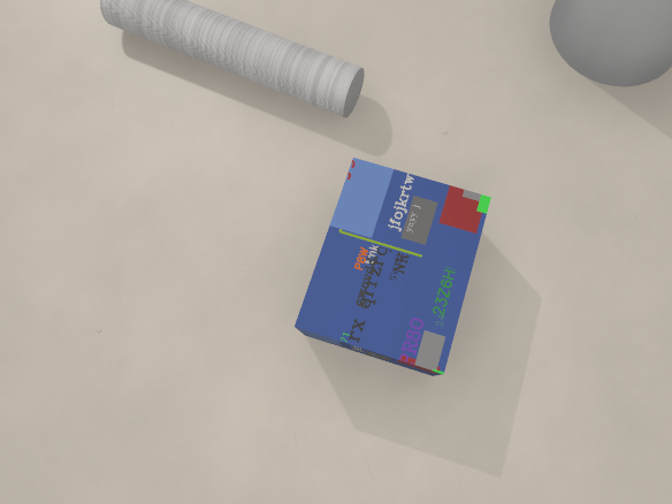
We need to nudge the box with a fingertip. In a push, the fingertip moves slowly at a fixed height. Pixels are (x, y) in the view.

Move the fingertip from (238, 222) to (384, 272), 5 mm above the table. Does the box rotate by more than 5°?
No.
